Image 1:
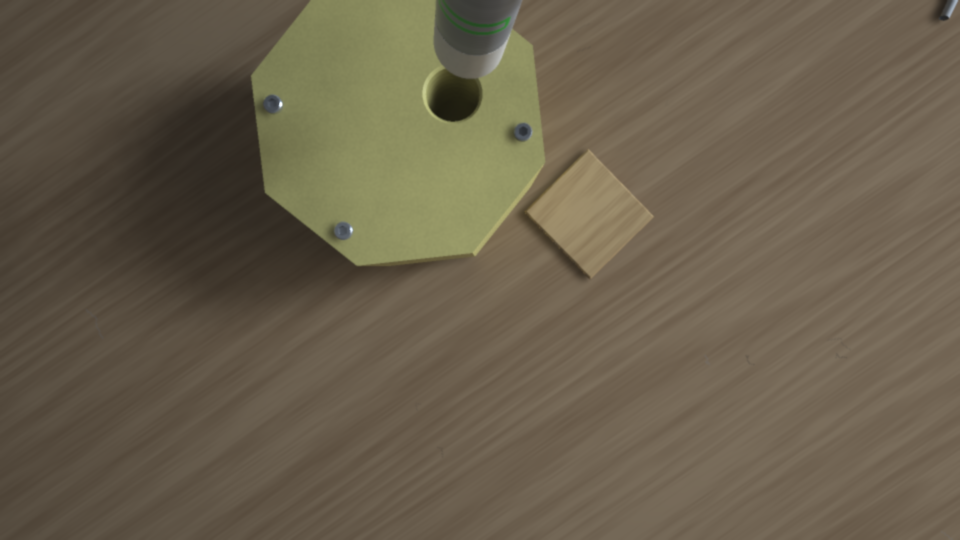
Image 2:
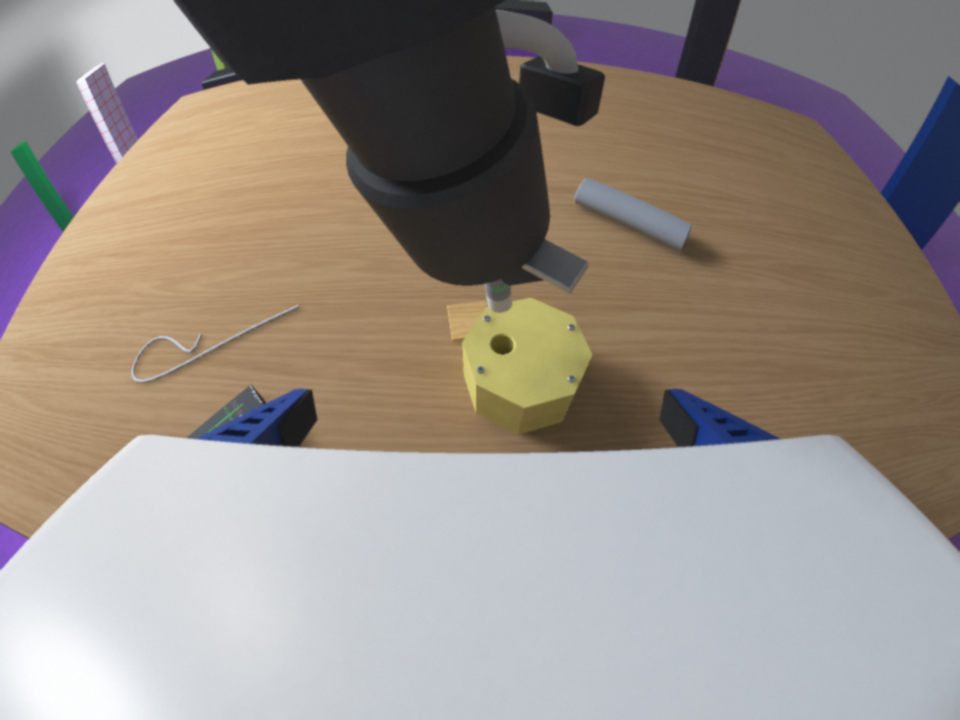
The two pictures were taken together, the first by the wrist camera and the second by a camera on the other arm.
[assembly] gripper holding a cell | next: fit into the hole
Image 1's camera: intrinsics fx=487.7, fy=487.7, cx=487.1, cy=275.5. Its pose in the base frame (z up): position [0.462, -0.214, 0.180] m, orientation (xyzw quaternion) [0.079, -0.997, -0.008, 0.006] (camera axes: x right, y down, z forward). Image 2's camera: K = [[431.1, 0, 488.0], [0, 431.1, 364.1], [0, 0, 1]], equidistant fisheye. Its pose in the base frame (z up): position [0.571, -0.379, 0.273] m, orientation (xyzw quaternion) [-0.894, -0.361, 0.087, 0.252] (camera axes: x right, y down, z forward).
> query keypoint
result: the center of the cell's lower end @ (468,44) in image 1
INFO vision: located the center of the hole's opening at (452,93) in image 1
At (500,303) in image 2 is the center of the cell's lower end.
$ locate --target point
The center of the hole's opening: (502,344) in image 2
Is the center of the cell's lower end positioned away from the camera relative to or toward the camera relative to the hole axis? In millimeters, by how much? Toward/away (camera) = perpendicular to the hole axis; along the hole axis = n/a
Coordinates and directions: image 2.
5 mm away
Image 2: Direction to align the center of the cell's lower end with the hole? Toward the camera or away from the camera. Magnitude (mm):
5 mm toward
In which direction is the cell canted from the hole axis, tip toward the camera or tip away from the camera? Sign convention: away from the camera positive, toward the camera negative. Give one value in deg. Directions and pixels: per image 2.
-1.8
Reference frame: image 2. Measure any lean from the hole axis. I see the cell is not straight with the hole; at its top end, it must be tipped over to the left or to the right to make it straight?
It must be tipped to the right.
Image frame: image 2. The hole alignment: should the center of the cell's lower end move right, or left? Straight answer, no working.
right
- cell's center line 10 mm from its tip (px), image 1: (474,18)
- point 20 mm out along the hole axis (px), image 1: (447,63)
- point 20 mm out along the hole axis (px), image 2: (504,325)
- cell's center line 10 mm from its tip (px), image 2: (498,292)
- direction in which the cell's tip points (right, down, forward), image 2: [0.10, 0.55, 0.83]
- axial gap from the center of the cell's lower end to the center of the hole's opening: 35 mm
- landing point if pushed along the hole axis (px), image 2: (497,337)
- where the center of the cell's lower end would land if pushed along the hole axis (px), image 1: (472,102)
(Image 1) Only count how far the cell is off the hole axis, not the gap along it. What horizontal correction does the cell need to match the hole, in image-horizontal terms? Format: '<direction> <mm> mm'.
left 5 mm
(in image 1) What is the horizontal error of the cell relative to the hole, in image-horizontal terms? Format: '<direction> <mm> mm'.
right 5 mm
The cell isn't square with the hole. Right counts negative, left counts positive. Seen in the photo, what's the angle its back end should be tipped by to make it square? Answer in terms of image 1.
7.6°
